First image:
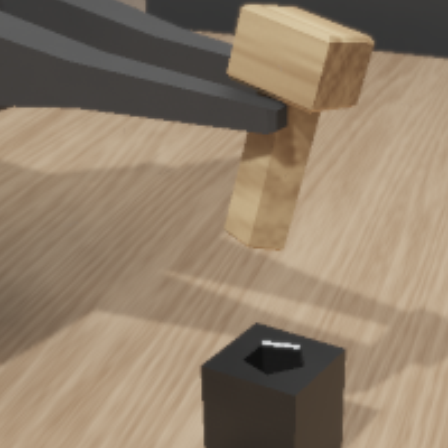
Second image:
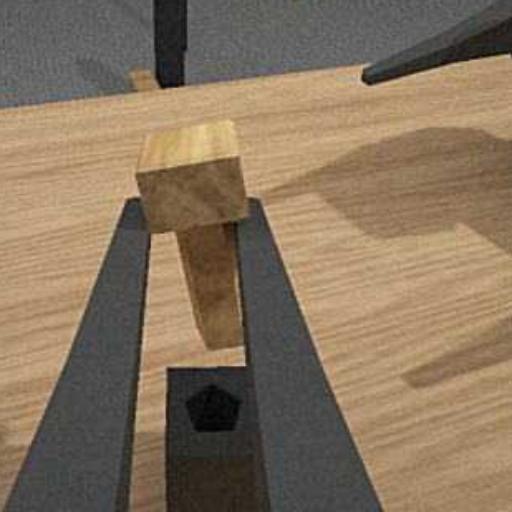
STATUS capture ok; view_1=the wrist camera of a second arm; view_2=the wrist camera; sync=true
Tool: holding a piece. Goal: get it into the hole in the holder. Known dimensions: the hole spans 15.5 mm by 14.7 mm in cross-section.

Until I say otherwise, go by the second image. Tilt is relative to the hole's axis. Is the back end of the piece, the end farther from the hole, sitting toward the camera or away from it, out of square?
Away from it
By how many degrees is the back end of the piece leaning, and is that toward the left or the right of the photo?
12°, toward the left.
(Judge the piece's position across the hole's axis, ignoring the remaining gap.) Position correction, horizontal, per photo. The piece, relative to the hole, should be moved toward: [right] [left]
Left
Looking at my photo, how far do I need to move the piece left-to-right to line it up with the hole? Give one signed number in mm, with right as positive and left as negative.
-2.9 mm
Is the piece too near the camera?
Yes
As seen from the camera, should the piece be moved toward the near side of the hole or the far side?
far
